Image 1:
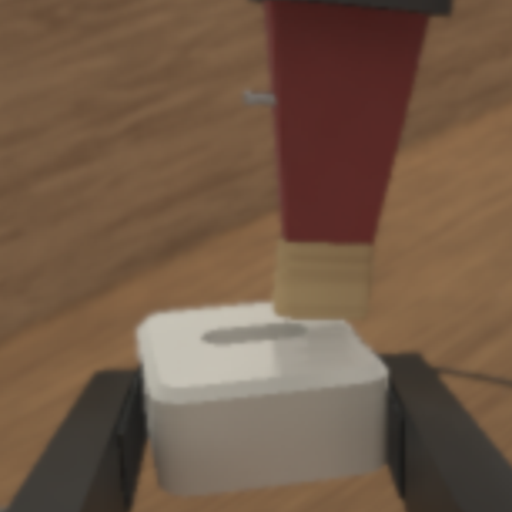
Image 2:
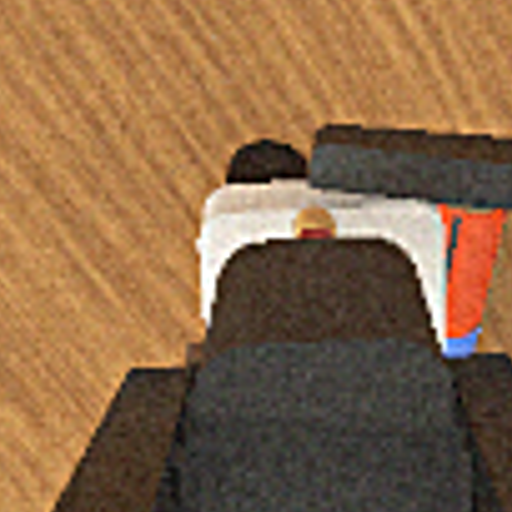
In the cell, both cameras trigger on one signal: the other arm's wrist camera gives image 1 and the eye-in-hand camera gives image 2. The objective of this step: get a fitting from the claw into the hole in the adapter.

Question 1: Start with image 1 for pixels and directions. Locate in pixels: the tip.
(320, 314)
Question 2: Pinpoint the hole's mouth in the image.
(255, 333)
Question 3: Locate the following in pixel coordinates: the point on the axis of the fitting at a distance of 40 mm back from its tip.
(342, 59)
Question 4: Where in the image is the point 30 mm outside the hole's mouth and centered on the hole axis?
(245, 143)
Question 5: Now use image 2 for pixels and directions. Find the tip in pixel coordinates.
(315, 254)
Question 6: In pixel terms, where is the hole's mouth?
(312, 310)
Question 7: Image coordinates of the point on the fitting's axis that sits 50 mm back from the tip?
(320, 353)
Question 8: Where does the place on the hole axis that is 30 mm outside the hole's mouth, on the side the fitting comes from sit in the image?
(316, 394)
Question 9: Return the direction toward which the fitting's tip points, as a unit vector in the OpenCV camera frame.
[0.00, -0.24, 0.97]
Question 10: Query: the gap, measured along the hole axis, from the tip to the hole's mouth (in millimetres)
2 mm
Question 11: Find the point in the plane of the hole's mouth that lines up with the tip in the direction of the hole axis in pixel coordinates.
(315, 248)
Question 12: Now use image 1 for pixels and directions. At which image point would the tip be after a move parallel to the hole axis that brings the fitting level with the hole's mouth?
(321, 328)
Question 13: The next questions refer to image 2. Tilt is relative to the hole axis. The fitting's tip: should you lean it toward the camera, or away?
toward
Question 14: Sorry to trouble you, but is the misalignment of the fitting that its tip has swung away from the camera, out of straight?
Yes
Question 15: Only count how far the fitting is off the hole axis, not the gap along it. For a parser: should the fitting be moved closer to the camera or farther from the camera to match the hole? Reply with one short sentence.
It should be moved farther from the camera.
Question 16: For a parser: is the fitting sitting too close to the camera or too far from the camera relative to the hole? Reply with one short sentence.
It is too close to the camera.
